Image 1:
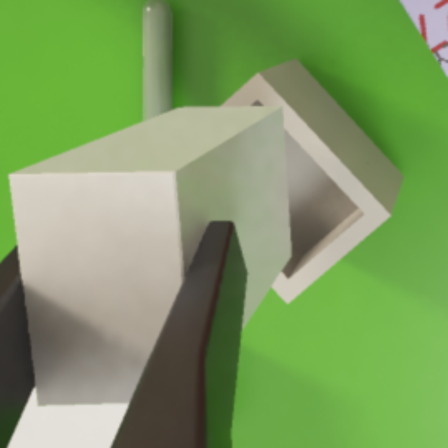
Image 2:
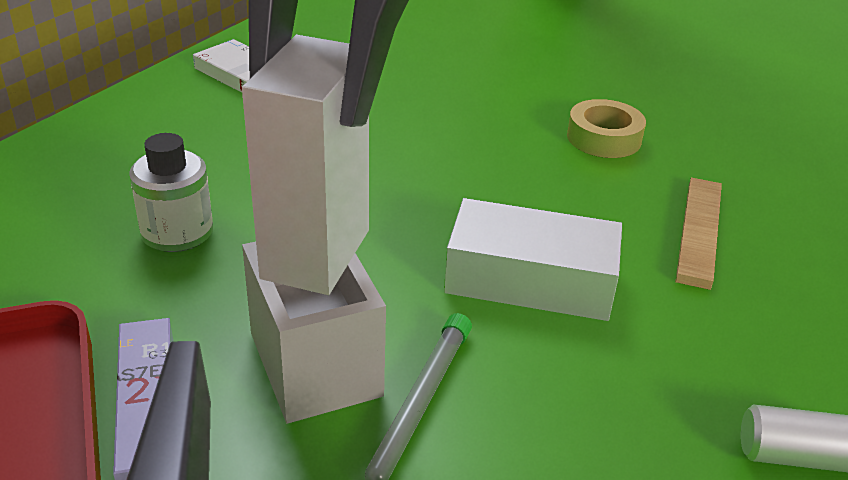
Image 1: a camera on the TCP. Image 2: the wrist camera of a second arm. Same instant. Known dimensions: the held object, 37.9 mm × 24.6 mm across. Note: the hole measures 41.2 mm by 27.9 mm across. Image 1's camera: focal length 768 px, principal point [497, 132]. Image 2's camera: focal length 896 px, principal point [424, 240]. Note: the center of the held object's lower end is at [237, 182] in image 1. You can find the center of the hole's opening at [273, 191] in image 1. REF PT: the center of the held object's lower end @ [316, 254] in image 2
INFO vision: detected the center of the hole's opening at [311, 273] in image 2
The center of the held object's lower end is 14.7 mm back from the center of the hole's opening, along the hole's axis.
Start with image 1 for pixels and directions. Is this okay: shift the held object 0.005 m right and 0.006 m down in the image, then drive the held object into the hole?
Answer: No. Turn the held object 40° counterclockwise, as seen from its tail end. Then make that move, and push it straight in.
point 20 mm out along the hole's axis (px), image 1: [252, 212]
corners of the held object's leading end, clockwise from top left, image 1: [179, 107], [283, 105], [291, 255], [192, 257]
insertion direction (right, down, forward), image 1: [-0.04, -0.18, 0.98]
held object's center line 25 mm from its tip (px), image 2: [313, 194]
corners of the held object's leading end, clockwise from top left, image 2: [304, 217], [368, 231], [329, 296], [259, 279]
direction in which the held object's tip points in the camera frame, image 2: [-0.04, 0.80, 0.60]
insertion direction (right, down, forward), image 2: [-0.04, 0.80, 0.60]
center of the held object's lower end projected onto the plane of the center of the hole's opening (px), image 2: [317, 287]
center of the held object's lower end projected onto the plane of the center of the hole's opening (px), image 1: [253, 169]
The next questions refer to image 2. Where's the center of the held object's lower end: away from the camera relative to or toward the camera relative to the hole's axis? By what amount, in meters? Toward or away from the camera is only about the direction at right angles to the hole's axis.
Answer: 0.008 m toward
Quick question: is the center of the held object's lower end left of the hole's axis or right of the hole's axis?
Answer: right
